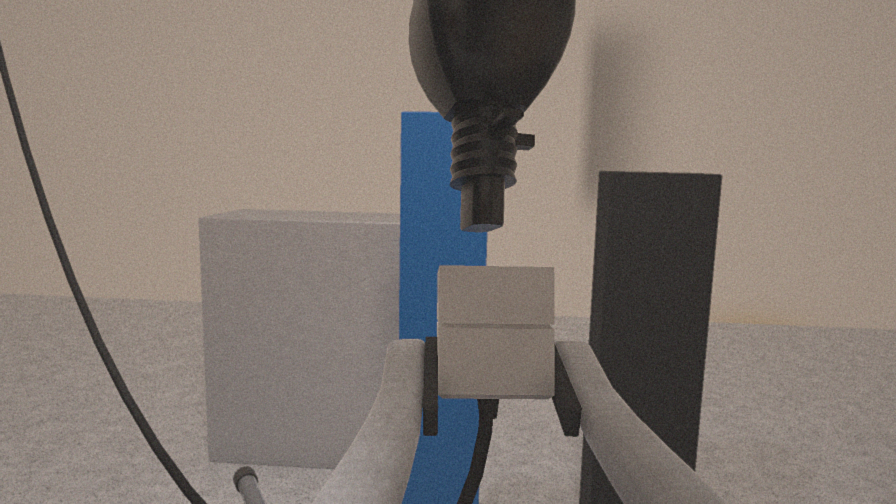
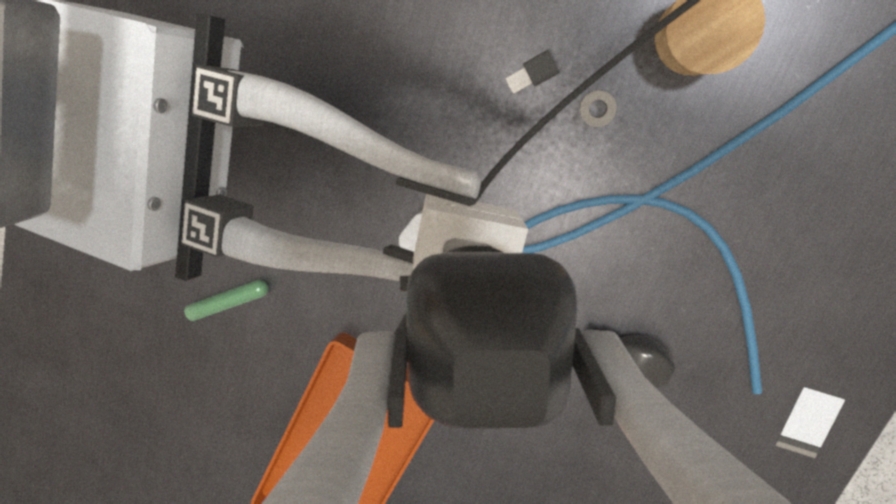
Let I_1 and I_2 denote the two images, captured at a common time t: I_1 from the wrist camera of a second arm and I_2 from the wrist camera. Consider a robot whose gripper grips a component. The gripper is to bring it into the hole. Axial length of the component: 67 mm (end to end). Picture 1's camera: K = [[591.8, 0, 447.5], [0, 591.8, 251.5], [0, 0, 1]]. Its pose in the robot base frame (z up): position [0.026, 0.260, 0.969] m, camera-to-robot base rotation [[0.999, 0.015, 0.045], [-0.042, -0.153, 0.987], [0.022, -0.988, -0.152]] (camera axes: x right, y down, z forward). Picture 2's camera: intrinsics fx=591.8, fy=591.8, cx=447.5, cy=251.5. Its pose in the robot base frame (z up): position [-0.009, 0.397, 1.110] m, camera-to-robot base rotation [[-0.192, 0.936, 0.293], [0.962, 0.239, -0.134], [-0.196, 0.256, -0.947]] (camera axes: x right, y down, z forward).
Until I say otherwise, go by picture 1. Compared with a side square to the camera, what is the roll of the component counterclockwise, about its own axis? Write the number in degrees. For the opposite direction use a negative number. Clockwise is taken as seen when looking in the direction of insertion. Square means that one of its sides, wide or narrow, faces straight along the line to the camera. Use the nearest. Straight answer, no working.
16

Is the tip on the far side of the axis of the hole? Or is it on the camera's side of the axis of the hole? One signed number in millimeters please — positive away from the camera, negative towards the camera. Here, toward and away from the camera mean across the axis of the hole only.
-0.2

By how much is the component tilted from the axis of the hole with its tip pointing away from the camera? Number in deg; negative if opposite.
0

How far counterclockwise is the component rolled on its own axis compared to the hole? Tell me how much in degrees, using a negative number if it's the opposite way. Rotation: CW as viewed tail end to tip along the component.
12

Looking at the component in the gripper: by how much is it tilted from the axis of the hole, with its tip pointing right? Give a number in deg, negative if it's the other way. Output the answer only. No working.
-1
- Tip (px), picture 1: (481,228)
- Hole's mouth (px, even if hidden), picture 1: (489,270)
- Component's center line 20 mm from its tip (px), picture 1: (483,134)
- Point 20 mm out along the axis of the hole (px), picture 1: (489,175)
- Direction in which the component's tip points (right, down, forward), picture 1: [-0.03, 1.00, -0.08]
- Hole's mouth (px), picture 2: (469,253)
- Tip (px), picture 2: (473,257)
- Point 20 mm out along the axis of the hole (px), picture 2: (475,277)
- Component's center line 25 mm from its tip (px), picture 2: (480,293)
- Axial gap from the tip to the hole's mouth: 8.7 mm
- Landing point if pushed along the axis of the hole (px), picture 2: (470,248)
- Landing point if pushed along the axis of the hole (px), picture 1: (480,270)

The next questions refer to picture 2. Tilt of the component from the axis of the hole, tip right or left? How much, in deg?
0 degrees

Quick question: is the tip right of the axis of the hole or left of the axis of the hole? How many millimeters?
0.7 mm right
